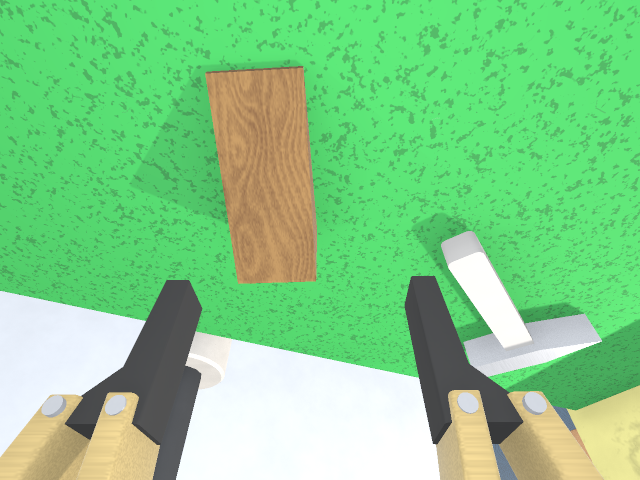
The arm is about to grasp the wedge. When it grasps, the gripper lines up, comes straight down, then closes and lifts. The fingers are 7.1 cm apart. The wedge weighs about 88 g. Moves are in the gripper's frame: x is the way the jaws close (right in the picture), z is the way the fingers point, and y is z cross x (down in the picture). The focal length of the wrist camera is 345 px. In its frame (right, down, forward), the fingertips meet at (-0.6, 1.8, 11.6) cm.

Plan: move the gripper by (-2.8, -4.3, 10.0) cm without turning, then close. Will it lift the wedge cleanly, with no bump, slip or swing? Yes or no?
No

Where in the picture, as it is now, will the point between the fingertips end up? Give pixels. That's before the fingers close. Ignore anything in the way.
(243, 61)

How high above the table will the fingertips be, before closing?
1.7 cm
